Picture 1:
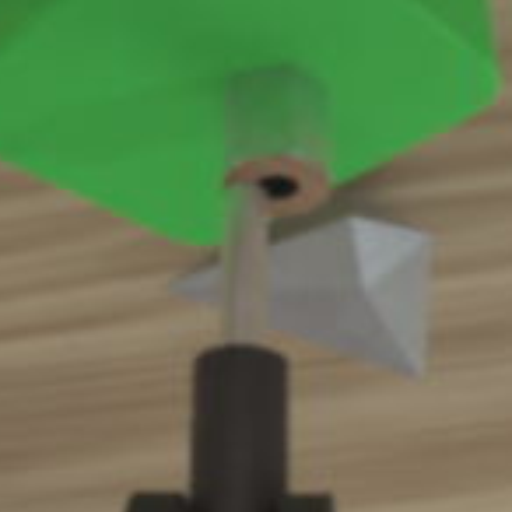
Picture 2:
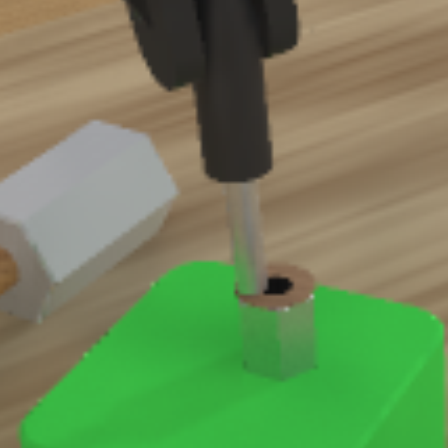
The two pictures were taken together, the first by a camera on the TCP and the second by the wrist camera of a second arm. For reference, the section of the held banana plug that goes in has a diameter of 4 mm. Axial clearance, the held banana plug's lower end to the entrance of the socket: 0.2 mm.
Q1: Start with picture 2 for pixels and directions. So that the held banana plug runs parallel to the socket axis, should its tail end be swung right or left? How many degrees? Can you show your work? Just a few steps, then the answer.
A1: Tip at (252, 290)
30 mm back along its center line: (228, 76)
If it were straight, that would be at (237, 76)
The difference has a component of 9.3 px left
At about 8.64 px/mm, that's 9.3 / 8.64 = 1.1 mm
Its tail end leans asin(1.1 / 30) = 2° that way, so its tip points right
Answer: 2 degrees right
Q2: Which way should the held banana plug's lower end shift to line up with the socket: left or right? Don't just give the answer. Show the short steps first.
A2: Tip at (252, 290), socket at (274, 286)
Gap along the axis ≈ 0.2 mm
Pushed straight in, it lands at (252, 291)
Its miss has a component of 22.3 px left
Scale that way ≈ 8.03 px/mm
Offset = 22.3 / 8.03 = 2.8 mm
Answer: right
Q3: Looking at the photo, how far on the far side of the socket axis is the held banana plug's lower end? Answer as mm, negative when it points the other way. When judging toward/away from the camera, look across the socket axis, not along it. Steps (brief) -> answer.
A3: Picture 2: tip at (252, 290), socket at (274, 286)
Picture 1: tip at (245, 190), socket at (276, 187)
Let g be the gap along the axis, d the offset away from picture 2's camera, and s the offset to the right in picture 2
s ≈ -2.8 mm
In picture 2 it looks -0.3 mm out along the axis: 0.84 g + 0.55 d = -0.3
In picture 1 it looks 0.2 mm out along the axis: 0.83 g - 0.53 d + 0.17 s = 0.2
Solving: g = 0.2 mm, d = -0.9 mm
Answer: -0.9
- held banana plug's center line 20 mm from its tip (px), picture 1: (240, 386)
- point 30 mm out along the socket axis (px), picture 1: (287, 495)
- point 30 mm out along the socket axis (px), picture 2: (261, 72)
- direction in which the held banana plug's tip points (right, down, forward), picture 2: [0.08, 0.83, 0.55]
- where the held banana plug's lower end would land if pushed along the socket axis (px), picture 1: (245, 188)
